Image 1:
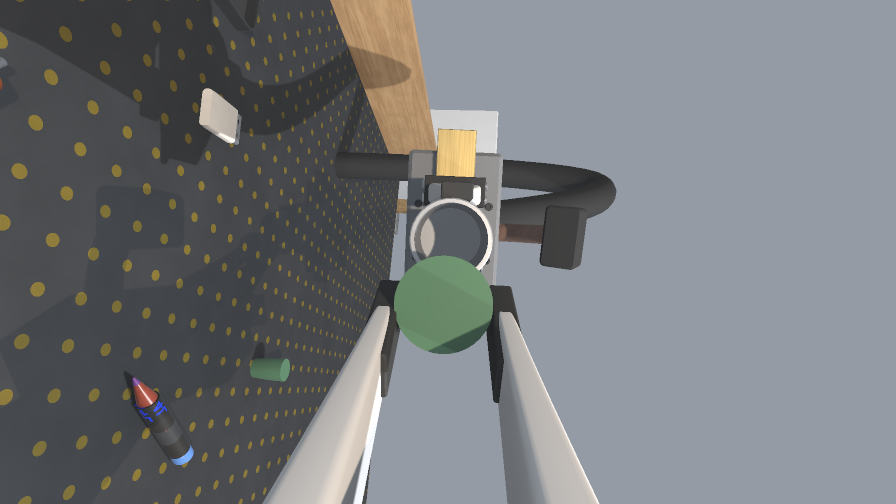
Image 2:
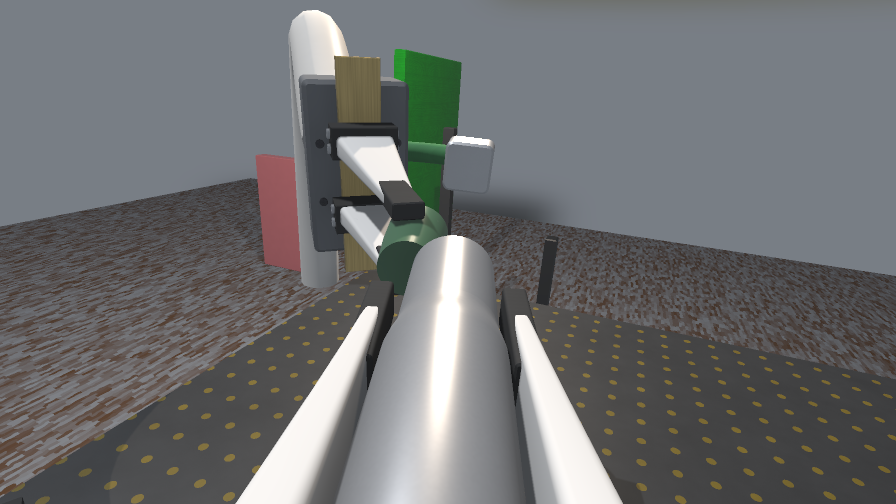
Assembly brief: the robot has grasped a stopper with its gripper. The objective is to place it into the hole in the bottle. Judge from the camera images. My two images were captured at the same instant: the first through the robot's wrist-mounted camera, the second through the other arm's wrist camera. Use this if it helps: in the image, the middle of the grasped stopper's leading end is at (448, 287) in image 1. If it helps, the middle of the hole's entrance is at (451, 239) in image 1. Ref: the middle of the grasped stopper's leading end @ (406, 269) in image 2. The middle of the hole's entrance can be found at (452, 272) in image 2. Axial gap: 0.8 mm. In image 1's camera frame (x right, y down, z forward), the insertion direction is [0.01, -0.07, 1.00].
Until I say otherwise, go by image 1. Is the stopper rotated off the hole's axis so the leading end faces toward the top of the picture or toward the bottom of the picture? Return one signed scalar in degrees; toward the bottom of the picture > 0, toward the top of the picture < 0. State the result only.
0
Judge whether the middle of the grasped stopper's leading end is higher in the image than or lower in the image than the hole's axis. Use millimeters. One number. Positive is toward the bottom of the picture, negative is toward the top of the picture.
15.7
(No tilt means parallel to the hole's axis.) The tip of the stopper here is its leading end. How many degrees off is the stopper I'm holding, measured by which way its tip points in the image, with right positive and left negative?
2°
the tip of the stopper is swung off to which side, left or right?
right
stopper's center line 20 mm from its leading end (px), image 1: (445, 296)
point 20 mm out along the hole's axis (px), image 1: (451, 241)
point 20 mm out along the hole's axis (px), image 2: (455, 249)
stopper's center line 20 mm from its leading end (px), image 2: (413, 247)
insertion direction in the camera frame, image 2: [-0.06, 0.42, -0.90]
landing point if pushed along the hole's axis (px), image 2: (406, 270)
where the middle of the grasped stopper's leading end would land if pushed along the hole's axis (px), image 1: (448, 287)
